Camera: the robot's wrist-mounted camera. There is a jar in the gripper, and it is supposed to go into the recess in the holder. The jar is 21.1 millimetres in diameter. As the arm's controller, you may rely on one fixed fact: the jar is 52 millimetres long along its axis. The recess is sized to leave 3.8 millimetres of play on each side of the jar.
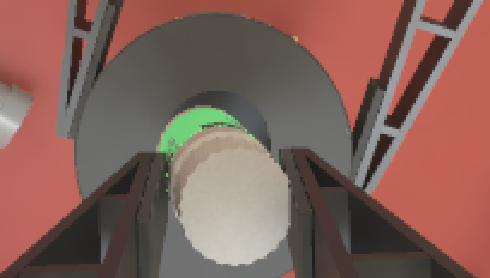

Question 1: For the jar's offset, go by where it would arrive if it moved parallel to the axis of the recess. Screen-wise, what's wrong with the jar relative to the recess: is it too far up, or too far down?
It's too far up on the screen.

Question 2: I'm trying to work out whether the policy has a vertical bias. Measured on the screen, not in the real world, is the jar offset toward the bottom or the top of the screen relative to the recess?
Top

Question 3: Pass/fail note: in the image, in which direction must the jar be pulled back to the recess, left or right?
Right

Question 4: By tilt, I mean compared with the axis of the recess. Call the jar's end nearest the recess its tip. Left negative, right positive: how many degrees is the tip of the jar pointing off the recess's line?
-8°

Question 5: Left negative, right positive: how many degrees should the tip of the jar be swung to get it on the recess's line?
8°
